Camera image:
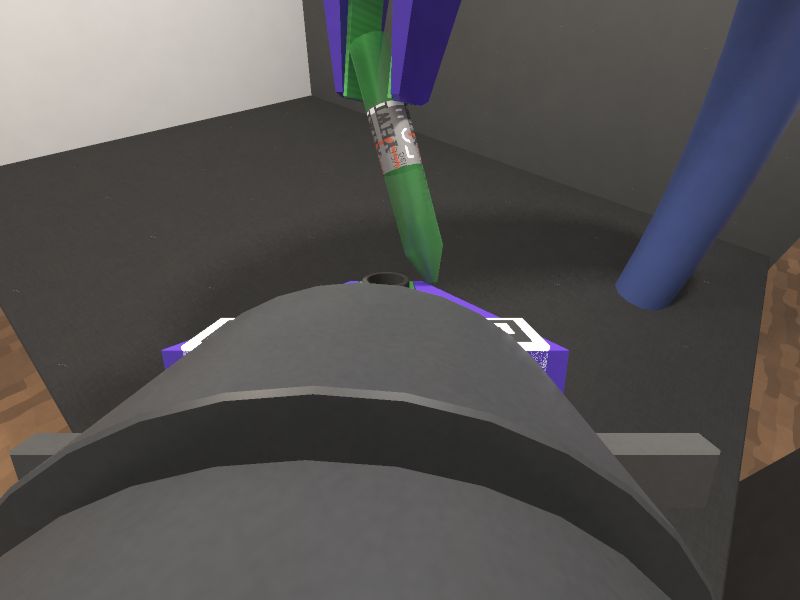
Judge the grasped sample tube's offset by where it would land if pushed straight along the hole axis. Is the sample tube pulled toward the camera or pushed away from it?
pulled
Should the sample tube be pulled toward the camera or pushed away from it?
pushed
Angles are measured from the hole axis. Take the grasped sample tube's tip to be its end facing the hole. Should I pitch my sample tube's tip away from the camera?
Yes.
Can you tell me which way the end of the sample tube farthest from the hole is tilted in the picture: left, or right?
Left
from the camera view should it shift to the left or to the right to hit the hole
to the left
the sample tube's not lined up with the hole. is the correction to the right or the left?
to the left
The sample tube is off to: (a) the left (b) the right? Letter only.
b
